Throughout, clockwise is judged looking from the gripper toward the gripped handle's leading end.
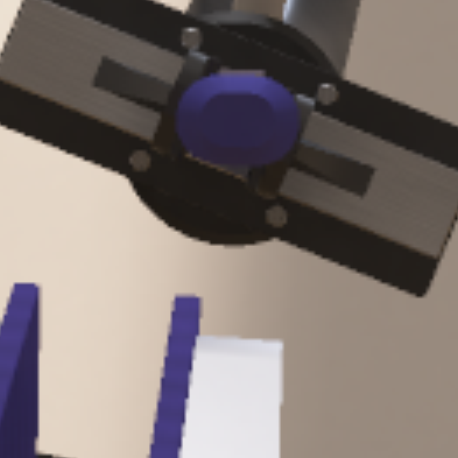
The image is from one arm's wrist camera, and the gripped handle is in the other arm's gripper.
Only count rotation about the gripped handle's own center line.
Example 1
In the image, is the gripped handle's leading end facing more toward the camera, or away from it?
toward

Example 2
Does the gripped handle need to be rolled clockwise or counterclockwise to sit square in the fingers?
counterclockwise
